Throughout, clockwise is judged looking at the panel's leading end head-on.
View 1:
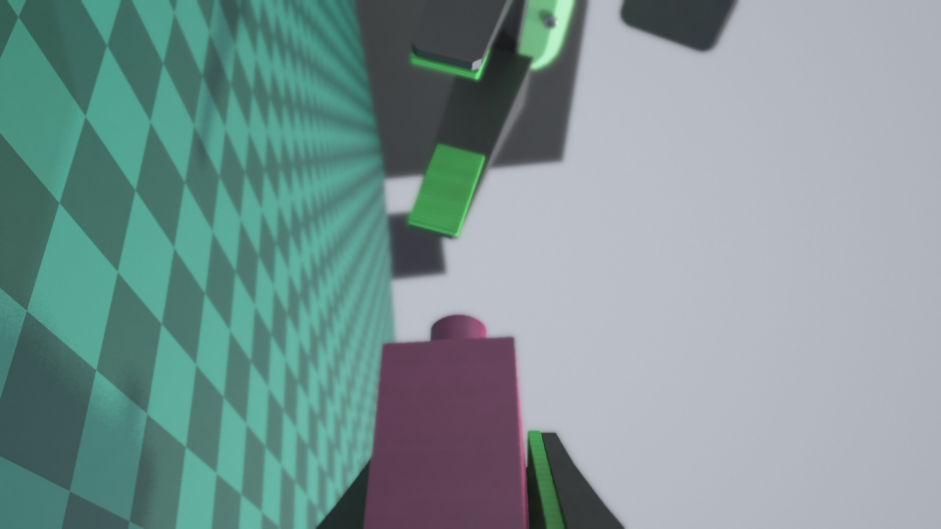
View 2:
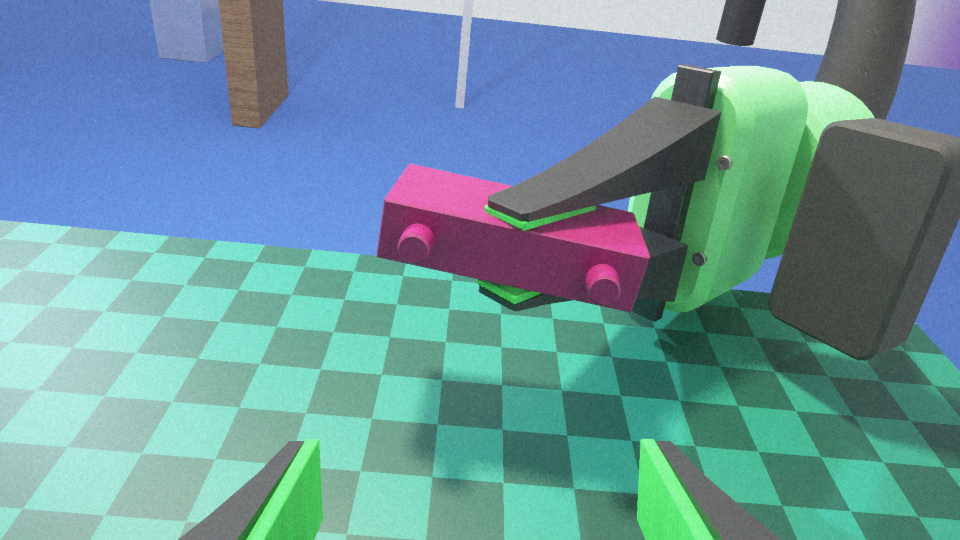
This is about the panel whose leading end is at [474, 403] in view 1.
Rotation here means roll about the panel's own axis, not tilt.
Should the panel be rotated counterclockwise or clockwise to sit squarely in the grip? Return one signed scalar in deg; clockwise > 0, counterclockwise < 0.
-5.8

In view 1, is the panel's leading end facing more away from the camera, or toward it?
away

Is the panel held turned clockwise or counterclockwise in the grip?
clockwise
